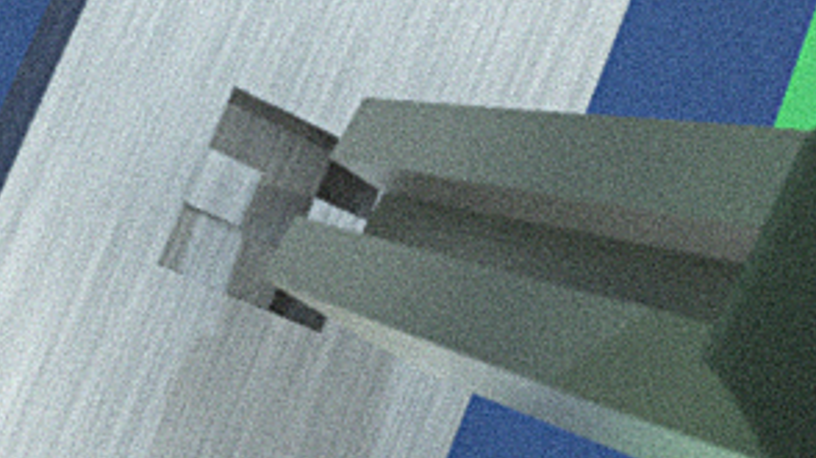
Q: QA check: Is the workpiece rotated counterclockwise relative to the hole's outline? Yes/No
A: No
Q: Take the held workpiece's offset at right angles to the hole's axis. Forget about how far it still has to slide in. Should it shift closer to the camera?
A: Yes
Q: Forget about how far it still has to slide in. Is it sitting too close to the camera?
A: No
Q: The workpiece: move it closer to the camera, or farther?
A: Closer
